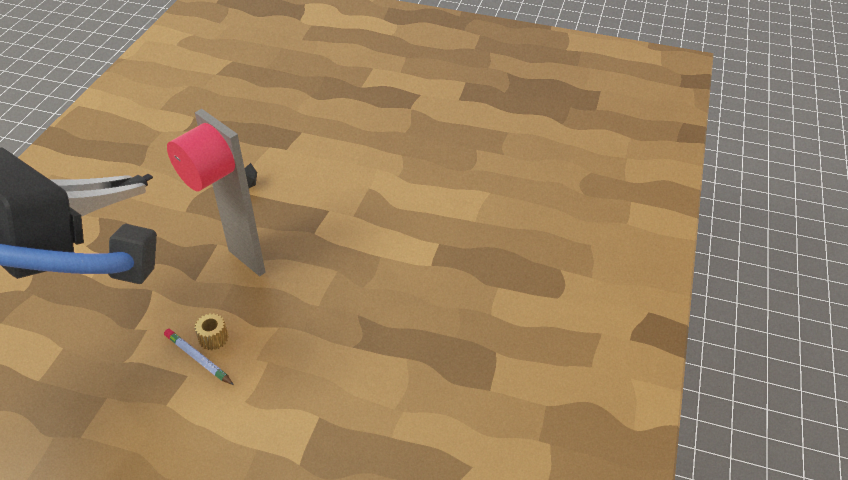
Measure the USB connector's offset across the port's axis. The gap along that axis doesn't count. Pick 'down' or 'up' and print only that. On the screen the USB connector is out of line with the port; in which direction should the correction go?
up
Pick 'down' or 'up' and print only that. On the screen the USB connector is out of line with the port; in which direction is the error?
down
